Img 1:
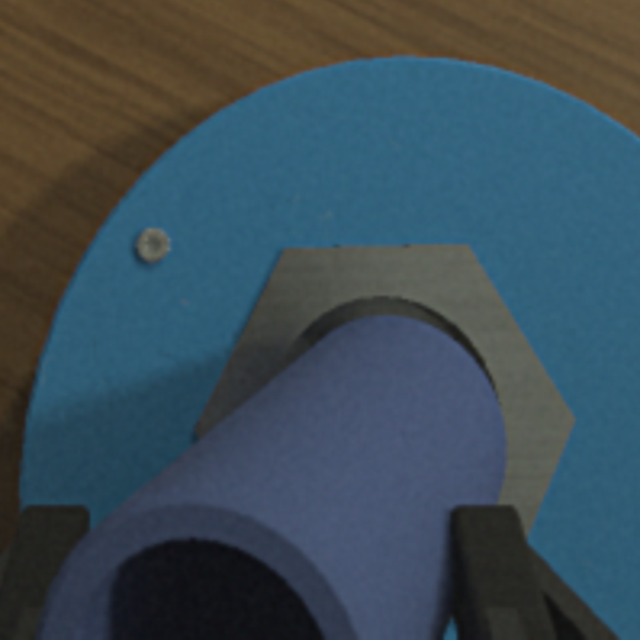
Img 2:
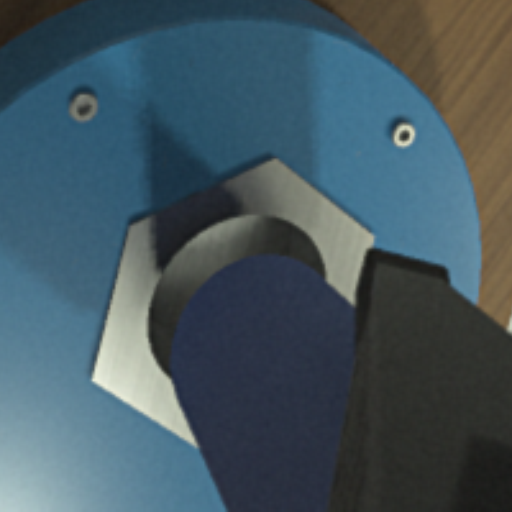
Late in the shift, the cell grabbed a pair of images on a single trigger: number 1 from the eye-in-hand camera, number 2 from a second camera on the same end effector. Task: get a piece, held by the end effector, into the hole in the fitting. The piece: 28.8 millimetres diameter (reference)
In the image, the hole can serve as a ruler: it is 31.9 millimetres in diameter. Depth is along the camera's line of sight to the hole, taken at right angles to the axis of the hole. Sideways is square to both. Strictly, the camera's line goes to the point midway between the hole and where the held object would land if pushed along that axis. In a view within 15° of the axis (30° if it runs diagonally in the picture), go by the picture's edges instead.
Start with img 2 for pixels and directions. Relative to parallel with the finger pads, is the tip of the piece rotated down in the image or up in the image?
down
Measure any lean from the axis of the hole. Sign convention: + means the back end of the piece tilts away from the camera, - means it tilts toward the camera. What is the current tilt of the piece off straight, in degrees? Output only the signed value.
-17.8
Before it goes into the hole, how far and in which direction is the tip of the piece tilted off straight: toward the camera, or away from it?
17.8° away from the camera
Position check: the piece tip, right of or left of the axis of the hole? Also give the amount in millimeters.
0 mm
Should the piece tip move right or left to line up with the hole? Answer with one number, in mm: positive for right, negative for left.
0
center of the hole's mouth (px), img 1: [385, 424]
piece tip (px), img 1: [393, 437]
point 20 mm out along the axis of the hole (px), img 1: [397, 437]
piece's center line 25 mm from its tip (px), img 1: [350, 496]
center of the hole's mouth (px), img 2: [239, 305]
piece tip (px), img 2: [260, 351]
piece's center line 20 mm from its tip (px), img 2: [292, 394]
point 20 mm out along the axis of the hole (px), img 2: [277, 378]
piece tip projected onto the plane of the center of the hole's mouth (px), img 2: [236, 304]
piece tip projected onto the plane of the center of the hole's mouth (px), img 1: [384, 428]
